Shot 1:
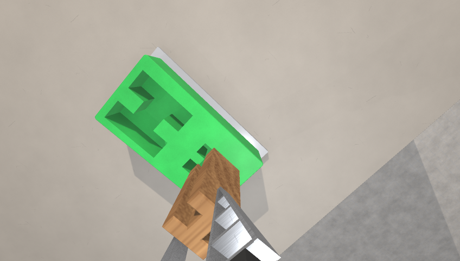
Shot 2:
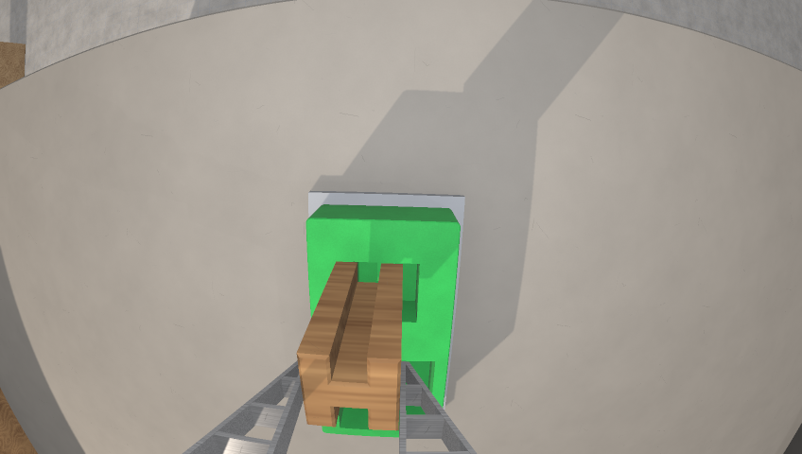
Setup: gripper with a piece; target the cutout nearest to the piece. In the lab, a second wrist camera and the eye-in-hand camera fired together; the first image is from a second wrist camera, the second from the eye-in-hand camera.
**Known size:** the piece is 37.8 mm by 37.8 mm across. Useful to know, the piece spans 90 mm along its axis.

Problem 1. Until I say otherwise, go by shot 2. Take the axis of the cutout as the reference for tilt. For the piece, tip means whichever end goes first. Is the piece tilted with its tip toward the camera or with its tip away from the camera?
It's tilted 2.1° with its tip toward the camera.
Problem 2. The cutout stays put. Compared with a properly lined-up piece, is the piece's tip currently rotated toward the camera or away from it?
The tip is rotated 2.1° toward the camera.
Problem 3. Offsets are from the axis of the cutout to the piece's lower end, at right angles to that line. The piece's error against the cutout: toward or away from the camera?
Toward
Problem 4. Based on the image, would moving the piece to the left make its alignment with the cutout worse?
Yes
